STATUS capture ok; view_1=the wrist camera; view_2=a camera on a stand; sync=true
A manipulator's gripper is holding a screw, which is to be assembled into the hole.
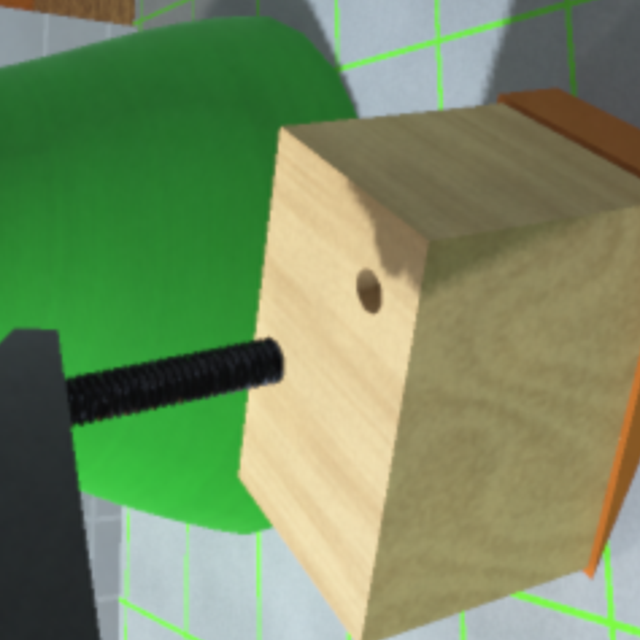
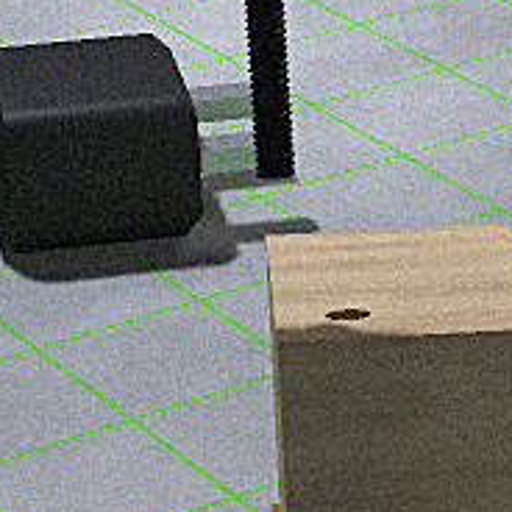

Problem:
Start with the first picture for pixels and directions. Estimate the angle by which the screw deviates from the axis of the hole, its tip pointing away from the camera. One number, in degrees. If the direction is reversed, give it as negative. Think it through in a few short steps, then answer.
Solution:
If it were straight, the screw would be seen about 63° from end-on
It's seen about 61° from end-on
Its back end leans 63 - 61 = 2° towards the camera, so its tip points away from the camera
Answer: +2

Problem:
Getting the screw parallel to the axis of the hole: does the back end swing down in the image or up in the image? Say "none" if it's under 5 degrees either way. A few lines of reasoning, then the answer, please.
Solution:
Tip at (274, 359)
20 mm back along its center line: (101, 395)
If it were straight, that would be at (99, 396)
The difference has a component of 0.5 px up in the image
At about 10.54 px/mm, that's 0.5 / 10.54 = 0.0 mm
Its back end leans asin(0.0 / 20) = 0° that way
Answer: none

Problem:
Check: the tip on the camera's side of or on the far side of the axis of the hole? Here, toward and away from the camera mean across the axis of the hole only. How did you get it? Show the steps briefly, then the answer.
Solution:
The first picture: tip at (274, 359), hole at (369, 291)
The second picture: tip at (275, 175), hole at (348, 314)
Let g be the gap along the axis, d the offset away from the first picture's camera, and s the offset downward in the first picture
s ≈ 5.4 mm
In the first picture it looks 11.4 mm out along the axis: 0.84 g + 0.54 d - 0.01 s = 11.4
In the second picture it looks -8.0 mm across the axis (right is positive): 0.77 d - 0.64 s = -8.0
Solving: g = 17.4 mm, d = -5.9 mm
Answer: Camera's side

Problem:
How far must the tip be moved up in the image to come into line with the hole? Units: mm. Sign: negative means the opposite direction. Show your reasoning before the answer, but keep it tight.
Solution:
Tip at (274, 359), hole at (369, 291)
Gap along the axis ≈ 17.4 mm
Pushed straight in, it lands at (407, 331)
Its miss has a component of 47.6 px down in the image
Scale that way ≈ 8.89 px/mm
Offset = 47.6 / 8.89 = 5.4 mm
Answer: +5.4

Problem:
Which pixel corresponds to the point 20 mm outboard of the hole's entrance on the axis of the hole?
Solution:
(220, 318)

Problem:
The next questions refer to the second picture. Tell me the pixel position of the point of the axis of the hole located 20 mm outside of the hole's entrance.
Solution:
(341, 151)

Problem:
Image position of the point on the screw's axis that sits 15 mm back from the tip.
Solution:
(267, 49)

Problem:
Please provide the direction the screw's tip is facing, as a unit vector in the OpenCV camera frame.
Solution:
[0.06, 0.93, 0.36]

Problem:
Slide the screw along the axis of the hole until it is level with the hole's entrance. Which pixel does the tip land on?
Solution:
(282, 316)

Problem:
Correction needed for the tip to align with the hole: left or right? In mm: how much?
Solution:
Right, 8.0 mm

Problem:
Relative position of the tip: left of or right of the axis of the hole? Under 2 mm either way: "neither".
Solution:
Left

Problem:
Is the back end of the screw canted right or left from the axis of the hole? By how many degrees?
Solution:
Left, 1 degree
